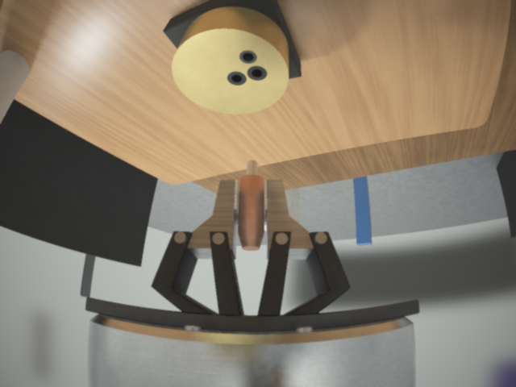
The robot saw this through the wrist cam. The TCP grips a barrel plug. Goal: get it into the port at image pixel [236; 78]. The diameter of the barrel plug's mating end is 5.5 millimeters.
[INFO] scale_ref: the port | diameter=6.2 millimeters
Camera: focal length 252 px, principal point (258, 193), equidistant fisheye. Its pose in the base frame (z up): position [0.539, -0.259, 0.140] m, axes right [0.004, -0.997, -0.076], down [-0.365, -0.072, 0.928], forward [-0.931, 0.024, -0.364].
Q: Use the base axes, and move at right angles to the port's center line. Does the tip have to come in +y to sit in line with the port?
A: Yes

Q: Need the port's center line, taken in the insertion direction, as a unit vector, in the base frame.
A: [0.00, 0.00, -1.00]

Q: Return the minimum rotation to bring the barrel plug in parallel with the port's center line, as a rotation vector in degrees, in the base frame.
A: [-4, -7, 0]

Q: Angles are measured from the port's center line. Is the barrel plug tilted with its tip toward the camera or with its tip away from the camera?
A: It's tilted 8° with its tip away from the camera.

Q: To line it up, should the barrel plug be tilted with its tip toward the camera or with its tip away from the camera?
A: Tilt it 8° with its tip toward the camera.

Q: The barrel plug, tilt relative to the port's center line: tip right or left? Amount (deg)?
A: Left, 3 degrees

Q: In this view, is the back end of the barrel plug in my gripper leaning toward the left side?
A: No

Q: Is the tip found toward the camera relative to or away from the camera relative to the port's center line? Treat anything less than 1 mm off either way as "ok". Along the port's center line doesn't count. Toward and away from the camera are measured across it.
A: Away
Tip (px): (252, 162)
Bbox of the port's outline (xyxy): [231, 74, 242, 82]
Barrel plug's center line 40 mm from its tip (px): (251, 239)
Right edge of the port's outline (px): (242, 79)
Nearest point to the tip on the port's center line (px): (224, 147)
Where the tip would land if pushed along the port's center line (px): (258, 94)
